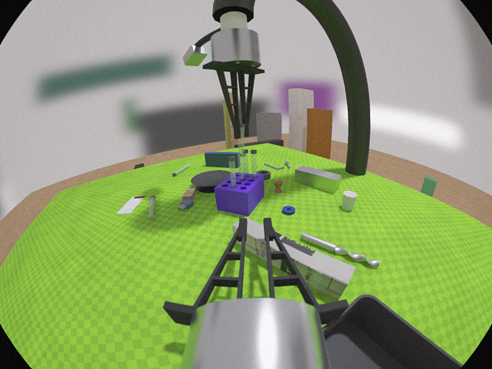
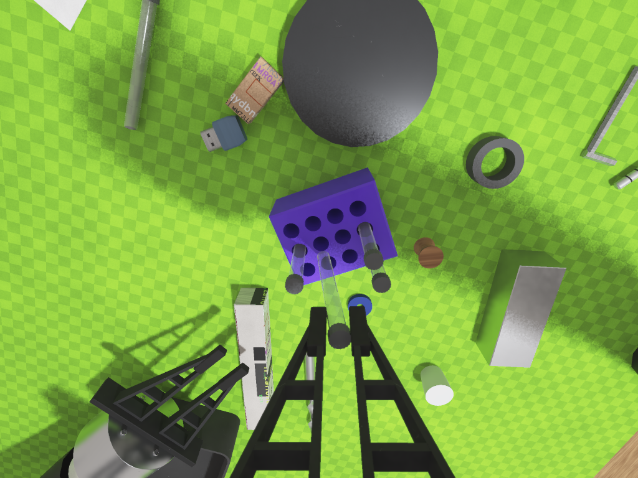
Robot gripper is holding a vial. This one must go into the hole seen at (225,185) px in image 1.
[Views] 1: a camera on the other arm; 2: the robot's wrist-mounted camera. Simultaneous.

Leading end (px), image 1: (241, 179)
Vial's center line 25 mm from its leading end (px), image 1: (241, 164)
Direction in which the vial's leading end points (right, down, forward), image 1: [-0.01, 0.94, 0.34]
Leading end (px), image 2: (323, 256)
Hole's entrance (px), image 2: (291, 231)
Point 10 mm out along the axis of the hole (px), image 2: (290, 236)
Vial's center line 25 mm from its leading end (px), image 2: (326, 272)
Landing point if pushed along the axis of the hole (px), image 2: (323, 251)
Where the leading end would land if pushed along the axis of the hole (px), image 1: (241, 183)
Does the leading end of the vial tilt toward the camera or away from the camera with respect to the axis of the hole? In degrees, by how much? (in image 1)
3° toward
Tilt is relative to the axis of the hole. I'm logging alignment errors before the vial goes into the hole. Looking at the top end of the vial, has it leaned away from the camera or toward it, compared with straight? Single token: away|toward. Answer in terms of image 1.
away
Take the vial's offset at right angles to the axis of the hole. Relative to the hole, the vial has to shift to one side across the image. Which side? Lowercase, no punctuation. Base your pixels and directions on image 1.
left
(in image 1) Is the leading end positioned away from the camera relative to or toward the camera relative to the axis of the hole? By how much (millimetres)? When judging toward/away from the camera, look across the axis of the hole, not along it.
3 mm away
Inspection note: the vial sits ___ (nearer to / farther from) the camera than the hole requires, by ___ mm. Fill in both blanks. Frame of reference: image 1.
Farther from, 3 mm
